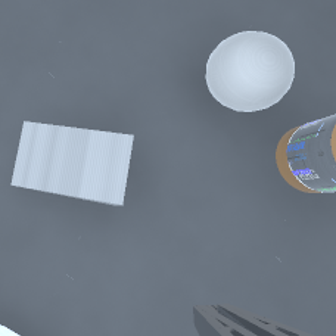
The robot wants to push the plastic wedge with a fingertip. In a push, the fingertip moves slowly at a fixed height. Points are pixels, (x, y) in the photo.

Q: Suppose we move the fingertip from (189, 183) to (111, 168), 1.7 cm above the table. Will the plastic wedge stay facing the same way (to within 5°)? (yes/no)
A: yes
